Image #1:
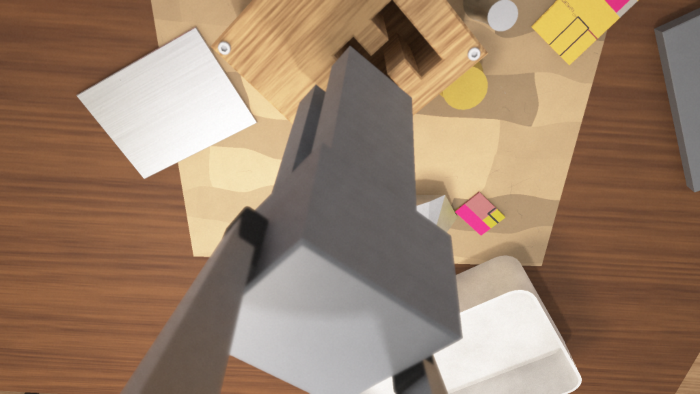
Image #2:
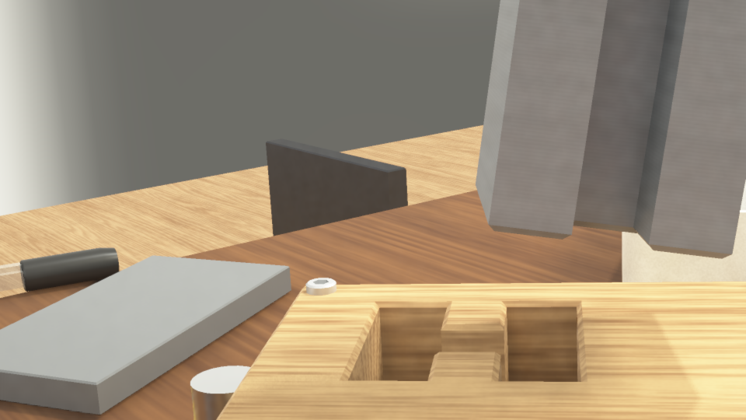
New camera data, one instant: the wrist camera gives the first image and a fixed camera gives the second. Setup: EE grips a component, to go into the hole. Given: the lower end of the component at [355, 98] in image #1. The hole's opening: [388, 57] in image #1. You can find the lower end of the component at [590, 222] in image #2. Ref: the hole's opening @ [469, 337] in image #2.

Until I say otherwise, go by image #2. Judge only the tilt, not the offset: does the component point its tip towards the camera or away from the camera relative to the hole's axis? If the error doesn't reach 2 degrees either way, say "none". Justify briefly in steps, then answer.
If it were straight, the component would be seen about 75° from end-on
It's seen about 80° from end-on
Its back end leans 80 - 75 = 5° away from the camera, so its tip points towards the camera
=> towards

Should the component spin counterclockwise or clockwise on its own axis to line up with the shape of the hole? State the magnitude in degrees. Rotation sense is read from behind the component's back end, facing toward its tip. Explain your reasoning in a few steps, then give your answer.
Across its tip, its midline runs from [486, 210] to [694, 235]
Matched to the hole, that would run from [486, 207] to [696, 237]
So it's rolled about 6° counterclockwise
=> clockwise, 6 degrees
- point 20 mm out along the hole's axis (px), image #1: [390, 68]
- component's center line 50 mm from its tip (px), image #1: [347, 158]
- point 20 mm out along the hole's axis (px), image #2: [465, 232]
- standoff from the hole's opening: 21.8 mm
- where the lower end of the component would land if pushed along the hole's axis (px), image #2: [591, 339]
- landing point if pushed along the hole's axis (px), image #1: [355, 85]

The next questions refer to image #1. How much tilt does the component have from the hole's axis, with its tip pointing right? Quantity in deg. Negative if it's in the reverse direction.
5

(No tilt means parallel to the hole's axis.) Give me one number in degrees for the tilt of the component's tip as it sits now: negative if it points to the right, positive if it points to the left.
-5°
